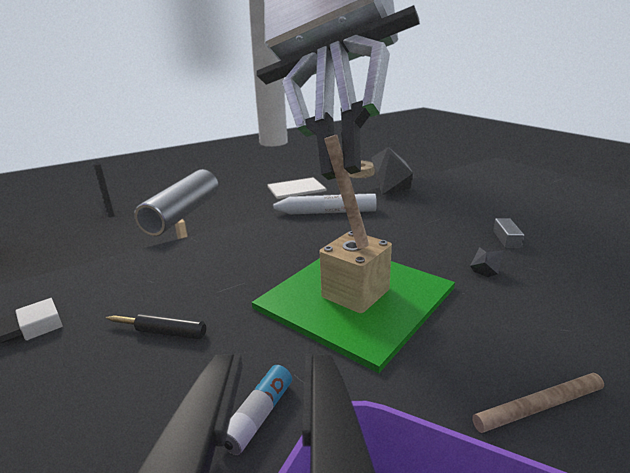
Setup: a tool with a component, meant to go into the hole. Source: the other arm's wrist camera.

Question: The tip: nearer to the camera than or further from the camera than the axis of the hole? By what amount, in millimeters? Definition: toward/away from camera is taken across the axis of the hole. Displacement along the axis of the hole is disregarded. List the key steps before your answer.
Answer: Tip at (363, 246), hole at (352, 244)
Gap along the axis ≈ 1.6 mm
Pushed straight in, it lands at (363, 248)
Its miss has a component of 3.1 px nearer to the camera
Scale that way ≈ 0.65 px/mm
Offset = 3.1 / 0.65 = 4.8 mm
Answer: Nearer, 4.8 mm

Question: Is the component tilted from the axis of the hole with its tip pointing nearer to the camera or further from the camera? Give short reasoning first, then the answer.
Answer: If it were straight, the component would be seen about 62° from end-on
It's seen about 72° from end-on
Its top leans 72 - 62 = 10° further from the camera, so its tip points nearer to the camera
Answer: Nearer

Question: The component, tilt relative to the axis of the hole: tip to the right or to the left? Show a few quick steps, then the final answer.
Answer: Tip at (363, 246)
50 mm back along its center line: (343, 178)
If it were straight, that would be at (364, 178)
The difference has a component of 21.4 px to the left
At about 1.51 px/mm, that's 21.4 / 1.51 = 14.2 mm
Its top leans asin(14.2 / 50) = 16° that way, so its tip points to the right
Answer: Right

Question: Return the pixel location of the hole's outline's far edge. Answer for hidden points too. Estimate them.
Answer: (352, 241)

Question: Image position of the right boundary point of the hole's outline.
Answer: (359, 244)

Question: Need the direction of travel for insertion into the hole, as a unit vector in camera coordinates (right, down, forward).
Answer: [0.03, 0.90, 0.44]

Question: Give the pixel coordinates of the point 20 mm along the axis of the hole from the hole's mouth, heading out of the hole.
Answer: (352, 219)

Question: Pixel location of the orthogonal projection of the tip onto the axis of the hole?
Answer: (352, 242)

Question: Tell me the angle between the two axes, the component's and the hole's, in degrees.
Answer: 19°
